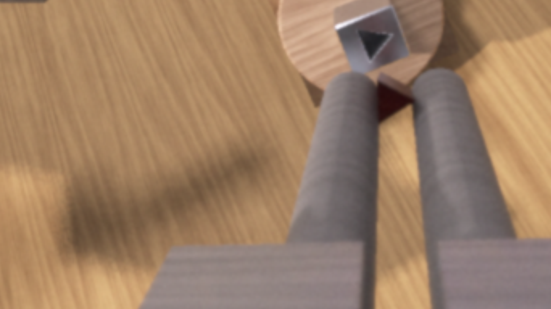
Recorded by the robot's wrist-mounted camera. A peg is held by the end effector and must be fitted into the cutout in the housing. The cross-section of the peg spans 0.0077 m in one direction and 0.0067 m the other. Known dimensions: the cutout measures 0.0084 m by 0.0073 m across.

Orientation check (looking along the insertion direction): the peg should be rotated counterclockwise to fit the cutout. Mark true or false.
True
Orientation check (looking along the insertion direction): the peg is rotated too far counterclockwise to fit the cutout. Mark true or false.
False
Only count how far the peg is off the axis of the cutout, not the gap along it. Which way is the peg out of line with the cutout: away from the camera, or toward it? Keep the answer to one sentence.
It is out of line away from the camera.
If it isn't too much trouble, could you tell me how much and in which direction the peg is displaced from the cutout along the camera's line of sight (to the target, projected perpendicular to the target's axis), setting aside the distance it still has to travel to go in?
8.7 mm away from the camera
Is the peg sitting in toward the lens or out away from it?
out
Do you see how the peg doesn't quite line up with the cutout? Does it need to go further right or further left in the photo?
It needs to go further left.
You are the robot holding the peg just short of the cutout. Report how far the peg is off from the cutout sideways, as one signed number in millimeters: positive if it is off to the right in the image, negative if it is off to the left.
+1.2 mm
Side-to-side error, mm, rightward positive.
1.2 mm
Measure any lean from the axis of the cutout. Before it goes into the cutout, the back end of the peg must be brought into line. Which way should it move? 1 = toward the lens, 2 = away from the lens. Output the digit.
2
